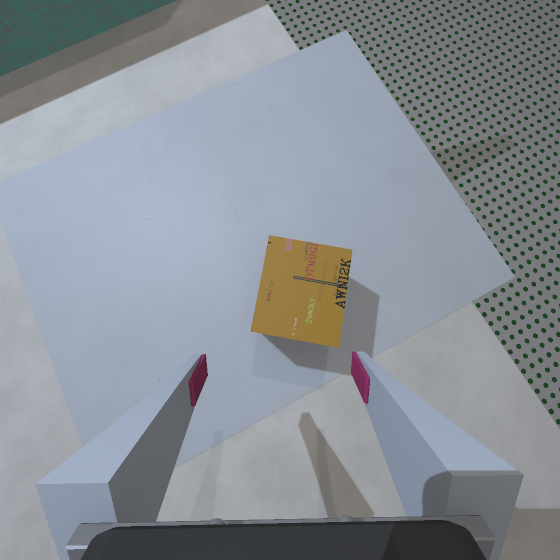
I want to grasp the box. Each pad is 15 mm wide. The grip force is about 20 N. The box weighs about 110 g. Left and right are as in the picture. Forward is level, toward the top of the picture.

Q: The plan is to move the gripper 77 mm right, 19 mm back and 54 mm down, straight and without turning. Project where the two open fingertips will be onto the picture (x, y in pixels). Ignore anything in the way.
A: (319, 379) and (429, 377)

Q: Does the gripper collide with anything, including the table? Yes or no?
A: No

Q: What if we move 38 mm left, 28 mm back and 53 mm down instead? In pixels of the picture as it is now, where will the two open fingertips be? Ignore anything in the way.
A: (175, 391) and (287, 389)

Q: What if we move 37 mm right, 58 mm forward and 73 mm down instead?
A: (271, 288) and (367, 286)

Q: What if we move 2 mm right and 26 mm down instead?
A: (219, 359) and (343, 357)

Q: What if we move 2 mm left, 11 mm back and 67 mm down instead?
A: (225, 366) and (328, 365)

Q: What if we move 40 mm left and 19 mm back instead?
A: (139, 397) and (287, 394)

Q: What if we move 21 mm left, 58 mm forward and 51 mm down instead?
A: (201, 283) and (307, 282)

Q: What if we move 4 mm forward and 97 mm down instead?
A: (234, 345) and (324, 344)

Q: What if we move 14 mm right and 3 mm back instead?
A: (229, 369) and (373, 366)
